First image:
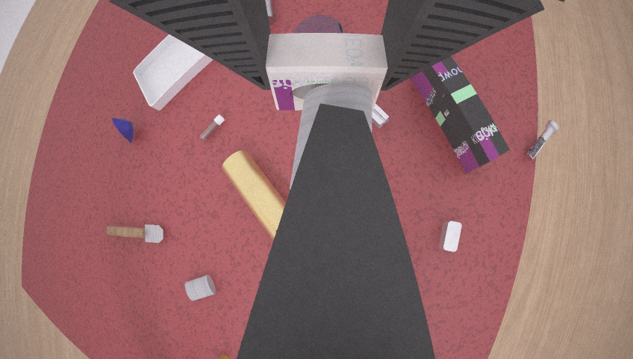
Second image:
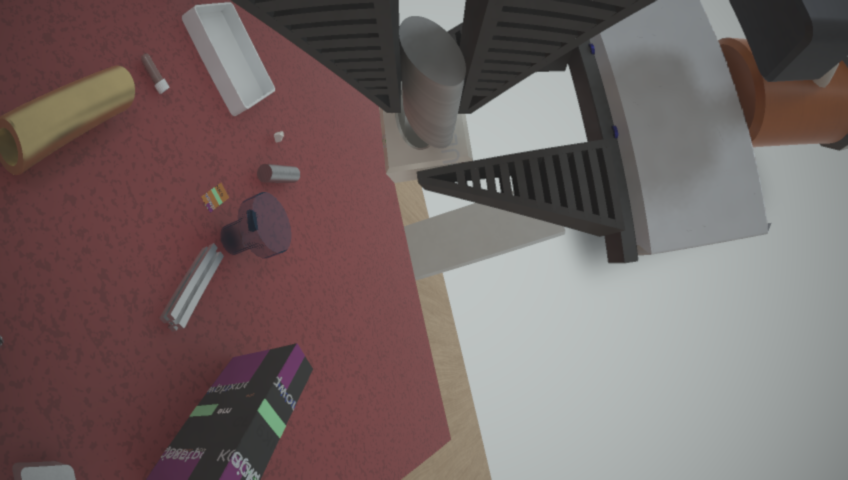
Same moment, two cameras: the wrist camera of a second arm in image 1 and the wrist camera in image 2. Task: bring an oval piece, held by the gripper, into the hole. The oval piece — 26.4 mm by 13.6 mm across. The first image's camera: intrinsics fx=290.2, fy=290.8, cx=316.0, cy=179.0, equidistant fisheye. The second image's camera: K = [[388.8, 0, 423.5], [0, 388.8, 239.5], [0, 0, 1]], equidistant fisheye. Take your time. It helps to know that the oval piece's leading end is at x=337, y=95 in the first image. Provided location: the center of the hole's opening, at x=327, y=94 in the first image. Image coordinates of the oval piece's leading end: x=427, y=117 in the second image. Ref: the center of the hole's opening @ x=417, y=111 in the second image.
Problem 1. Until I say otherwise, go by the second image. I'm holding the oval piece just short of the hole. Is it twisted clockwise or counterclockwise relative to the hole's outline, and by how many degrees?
Counterclockwise, 21 degrees.
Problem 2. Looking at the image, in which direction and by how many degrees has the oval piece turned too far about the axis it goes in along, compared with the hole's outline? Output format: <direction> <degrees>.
counterclockwise 21
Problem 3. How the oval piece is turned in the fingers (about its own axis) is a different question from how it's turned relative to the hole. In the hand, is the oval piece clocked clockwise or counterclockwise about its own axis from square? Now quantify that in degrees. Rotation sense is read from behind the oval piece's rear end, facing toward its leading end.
Counterclockwise, 28°
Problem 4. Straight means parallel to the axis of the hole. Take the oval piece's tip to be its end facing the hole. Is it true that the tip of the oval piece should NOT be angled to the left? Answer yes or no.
yes
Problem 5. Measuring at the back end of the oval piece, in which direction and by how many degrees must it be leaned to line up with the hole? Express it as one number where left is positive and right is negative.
+9°
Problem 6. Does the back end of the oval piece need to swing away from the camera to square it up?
No
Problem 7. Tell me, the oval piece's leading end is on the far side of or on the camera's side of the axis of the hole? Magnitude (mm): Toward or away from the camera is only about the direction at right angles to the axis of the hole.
Camera's side, 4.2 mm
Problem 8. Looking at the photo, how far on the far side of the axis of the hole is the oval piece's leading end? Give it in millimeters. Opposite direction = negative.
-4.2
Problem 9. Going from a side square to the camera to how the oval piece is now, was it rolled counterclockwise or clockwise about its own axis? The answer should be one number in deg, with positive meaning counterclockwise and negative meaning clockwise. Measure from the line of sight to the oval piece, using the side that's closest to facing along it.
31
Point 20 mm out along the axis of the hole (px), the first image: x=327, y=142
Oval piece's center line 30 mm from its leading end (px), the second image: x=430, y=66
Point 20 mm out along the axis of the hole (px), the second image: x=408, y=87
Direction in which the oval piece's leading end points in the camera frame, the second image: [-0.02, 0.19, 0.98]
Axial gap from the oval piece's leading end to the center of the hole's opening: 2.2 mm
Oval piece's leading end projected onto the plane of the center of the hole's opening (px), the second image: x=428, y=119
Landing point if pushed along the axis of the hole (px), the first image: x=337, y=90
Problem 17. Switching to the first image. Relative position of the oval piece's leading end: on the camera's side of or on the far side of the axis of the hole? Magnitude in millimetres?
Camera's side, 3.2 mm
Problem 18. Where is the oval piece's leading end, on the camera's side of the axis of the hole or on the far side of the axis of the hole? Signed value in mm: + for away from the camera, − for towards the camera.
-3.2
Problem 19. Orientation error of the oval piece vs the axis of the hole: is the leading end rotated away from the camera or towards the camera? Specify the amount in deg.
Away, 9°
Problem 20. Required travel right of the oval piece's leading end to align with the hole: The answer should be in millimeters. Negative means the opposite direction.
-3.9
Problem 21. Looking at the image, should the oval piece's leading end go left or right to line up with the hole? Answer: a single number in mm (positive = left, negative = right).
3.9
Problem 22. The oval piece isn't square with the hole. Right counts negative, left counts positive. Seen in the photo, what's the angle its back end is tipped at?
6°
